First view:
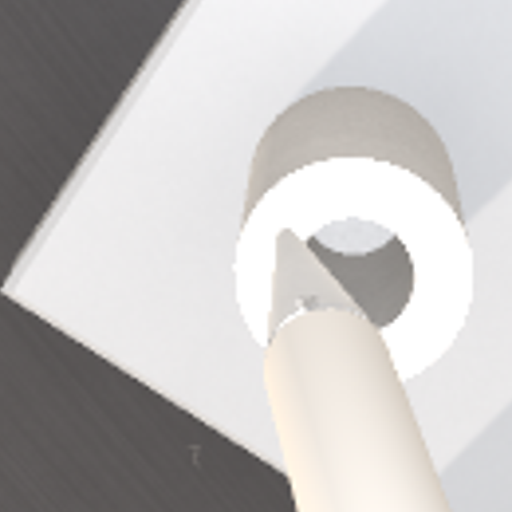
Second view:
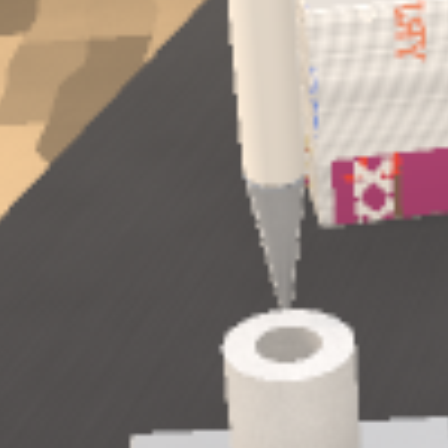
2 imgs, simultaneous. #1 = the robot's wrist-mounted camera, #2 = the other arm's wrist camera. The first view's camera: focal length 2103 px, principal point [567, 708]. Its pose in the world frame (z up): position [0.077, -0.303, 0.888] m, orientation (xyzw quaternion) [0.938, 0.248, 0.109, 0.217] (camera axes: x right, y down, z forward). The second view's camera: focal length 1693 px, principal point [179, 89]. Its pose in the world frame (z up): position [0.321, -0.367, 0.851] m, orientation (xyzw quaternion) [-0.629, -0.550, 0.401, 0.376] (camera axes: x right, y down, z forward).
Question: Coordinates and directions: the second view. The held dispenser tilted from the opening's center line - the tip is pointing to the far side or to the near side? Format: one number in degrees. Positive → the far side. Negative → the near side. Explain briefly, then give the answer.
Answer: If it were straight, the held dispenser would be seen about 59° from end-on
It's seen about 50° from end-on
Its back end leans 59 - 50 = 9° to the near side, so its tip points to the far side
=> 9
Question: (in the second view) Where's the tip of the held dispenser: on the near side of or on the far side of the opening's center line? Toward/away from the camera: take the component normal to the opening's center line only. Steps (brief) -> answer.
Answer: The second view: tip at [285, 307], opening at [288, 344]
The first view: tip at [286, 238], opening at [354, 277]
Let g be the gap along the axis, d the offset away from the second view's camera, and s the offset to the right in the second view
s ≈ 0.0 mm
In the second view it looks 5.6 mm out along the axis: 0.85 g + 0.53 d = 5.6
In the first view it looks -5.5 mm across the axis (right is positive): -0.82 d + 0.57 s = -5.5
Solving: g = 2.4 mm, d = 6.7 mm
=> far side
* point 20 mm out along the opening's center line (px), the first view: [356, 350]
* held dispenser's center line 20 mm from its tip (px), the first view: [316, 333]
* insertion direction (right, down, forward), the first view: [-0.10, -0.46, 0.88]
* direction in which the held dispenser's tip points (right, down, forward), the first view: [-0.22, -0.53, 0.82]
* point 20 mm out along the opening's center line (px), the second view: [279, 227]
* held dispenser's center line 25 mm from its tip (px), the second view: [275, 176]
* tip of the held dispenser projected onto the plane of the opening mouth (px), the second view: [286, 320]
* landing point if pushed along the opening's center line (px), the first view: [287, 231]
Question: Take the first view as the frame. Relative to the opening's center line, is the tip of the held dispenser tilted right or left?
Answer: left
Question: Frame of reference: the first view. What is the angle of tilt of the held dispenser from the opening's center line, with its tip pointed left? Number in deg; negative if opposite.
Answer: 8
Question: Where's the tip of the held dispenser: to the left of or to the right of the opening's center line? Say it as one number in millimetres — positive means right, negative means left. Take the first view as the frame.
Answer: -5.7
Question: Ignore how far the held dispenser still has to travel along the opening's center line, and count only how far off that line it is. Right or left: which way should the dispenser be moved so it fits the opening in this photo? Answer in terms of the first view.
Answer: right
